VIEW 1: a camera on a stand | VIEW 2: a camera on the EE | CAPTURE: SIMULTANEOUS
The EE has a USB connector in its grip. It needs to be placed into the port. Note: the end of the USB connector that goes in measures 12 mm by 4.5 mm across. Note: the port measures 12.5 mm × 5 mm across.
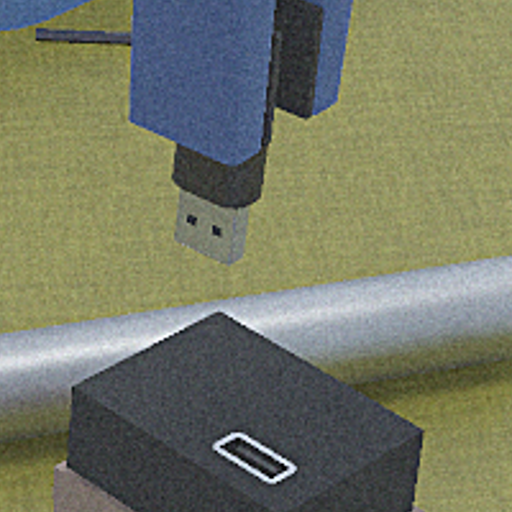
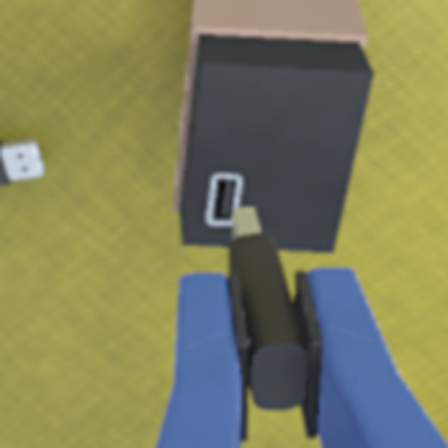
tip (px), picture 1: [208, 249]
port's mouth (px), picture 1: [254, 457]
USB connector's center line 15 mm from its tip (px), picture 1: [218, 173]
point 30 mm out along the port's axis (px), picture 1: [270, 315]
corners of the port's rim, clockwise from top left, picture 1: [218, 447], [238, 436], [290, 468], [271, 479]
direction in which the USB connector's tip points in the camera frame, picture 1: [-0.12, 0.87, 0.48]
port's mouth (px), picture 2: [224, 200]
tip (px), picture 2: [243, 231]
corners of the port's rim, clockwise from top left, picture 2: [217, 177], [237, 179], [231, 221], [211, 220]
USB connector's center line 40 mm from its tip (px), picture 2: [274, 355]
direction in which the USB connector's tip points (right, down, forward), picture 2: [0.01, -0.56, 0.83]
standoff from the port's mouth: 3.63 cm
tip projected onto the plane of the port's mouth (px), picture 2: [229, 147]
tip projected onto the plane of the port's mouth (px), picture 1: [191, 421]
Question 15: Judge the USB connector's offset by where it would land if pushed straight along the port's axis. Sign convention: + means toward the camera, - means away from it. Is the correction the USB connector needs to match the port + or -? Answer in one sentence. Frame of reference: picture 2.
The correction is -.
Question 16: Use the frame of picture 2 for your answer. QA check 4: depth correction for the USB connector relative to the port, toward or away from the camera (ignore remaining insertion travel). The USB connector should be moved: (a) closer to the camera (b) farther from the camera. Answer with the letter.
b
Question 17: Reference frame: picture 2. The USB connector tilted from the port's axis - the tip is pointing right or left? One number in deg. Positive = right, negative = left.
-2.4
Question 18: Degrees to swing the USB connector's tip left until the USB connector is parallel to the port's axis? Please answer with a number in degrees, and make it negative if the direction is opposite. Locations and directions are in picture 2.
-2.4
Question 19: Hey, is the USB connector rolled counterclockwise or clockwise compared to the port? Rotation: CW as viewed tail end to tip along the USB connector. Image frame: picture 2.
counterclockwise
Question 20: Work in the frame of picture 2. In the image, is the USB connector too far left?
No
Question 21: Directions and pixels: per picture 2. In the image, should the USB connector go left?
Yes
